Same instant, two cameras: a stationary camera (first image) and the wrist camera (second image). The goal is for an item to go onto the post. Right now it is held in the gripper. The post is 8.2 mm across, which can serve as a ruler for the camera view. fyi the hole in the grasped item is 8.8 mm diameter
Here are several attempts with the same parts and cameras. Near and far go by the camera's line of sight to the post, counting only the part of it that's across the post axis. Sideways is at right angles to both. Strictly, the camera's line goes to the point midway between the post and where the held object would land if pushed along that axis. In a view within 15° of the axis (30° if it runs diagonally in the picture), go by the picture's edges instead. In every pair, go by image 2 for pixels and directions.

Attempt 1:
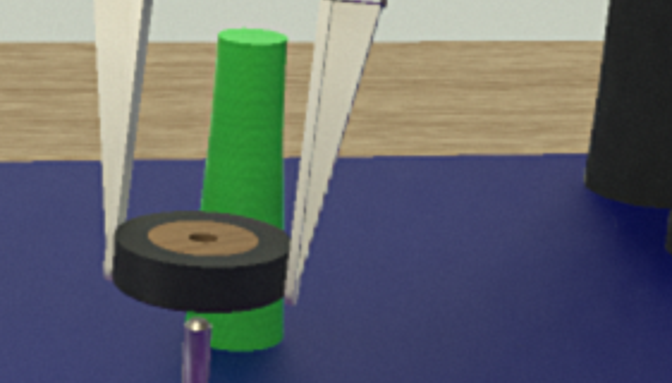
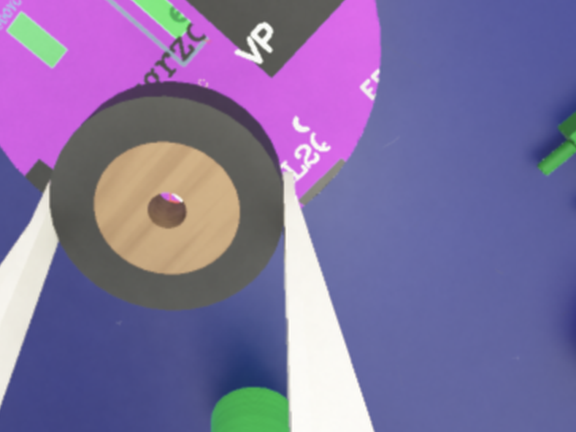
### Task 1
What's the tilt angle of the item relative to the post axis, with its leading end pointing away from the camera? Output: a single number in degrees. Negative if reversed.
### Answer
0
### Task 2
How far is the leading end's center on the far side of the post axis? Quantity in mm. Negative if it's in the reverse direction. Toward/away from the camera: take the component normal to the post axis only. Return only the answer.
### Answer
0
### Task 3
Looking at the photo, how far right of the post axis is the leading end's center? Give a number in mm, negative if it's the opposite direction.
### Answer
0
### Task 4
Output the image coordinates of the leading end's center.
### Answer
(175, 185)
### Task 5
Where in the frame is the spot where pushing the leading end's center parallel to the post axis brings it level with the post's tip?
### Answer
(181, 169)
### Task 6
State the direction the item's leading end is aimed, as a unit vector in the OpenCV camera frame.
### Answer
[0.00, -0.38, 0.93]
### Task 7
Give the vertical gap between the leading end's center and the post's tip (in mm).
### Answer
11 mm

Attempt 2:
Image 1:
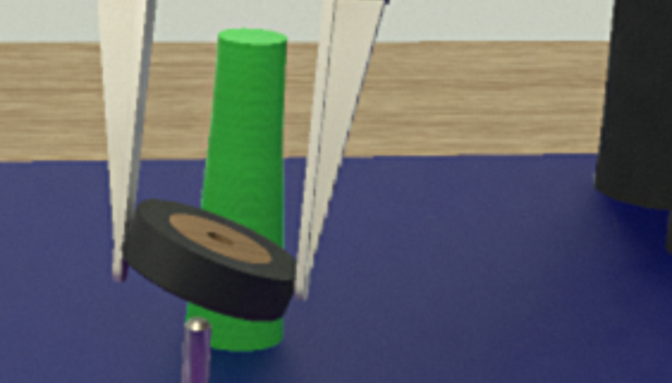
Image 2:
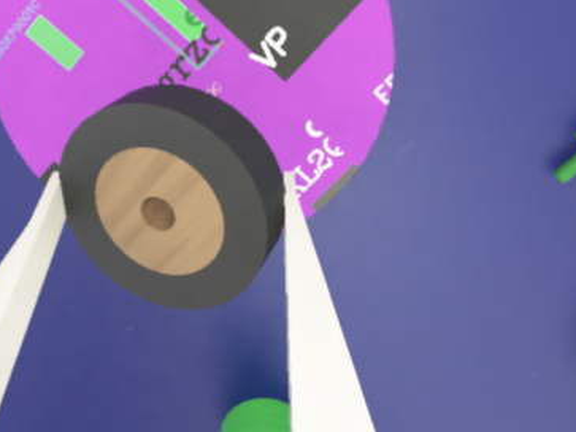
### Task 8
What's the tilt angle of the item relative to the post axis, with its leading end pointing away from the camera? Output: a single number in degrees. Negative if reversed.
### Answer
-14
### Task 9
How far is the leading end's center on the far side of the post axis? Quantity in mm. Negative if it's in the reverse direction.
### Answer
1
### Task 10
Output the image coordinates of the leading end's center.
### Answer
(186, 186)
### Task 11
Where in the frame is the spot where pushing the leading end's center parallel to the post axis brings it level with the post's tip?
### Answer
(192, 170)
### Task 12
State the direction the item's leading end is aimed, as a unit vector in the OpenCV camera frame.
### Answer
[0.34, -0.42, 0.84]
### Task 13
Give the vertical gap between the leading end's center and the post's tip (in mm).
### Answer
12 mm
